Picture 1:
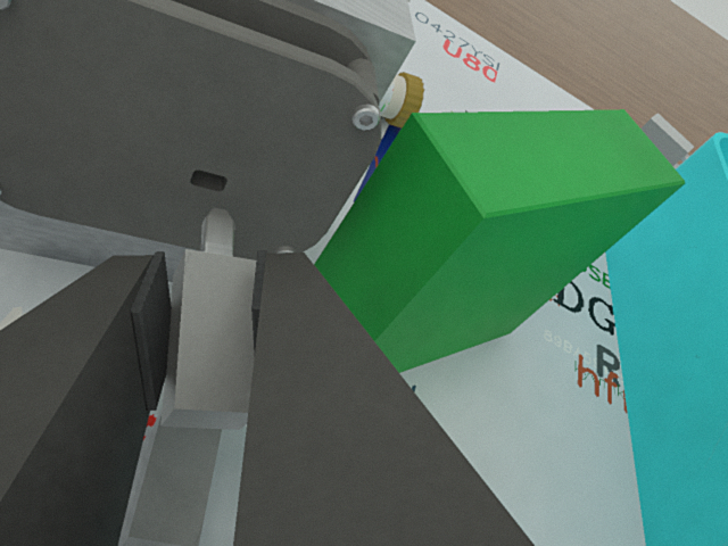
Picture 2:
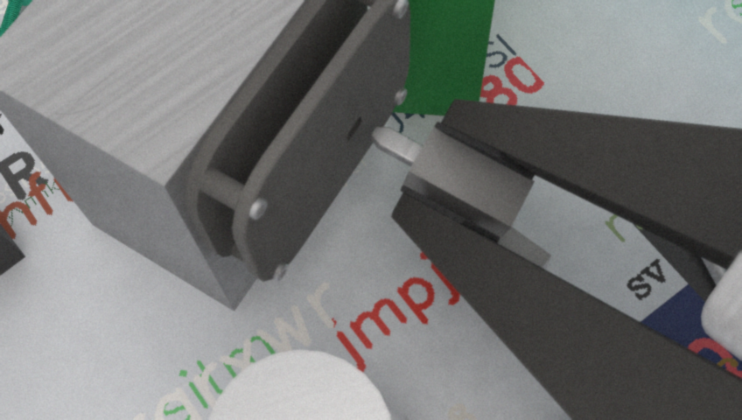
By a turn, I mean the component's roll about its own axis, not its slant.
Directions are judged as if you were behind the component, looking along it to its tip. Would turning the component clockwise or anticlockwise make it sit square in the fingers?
Anticlockwise
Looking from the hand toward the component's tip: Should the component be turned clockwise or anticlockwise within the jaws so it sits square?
Anticlockwise
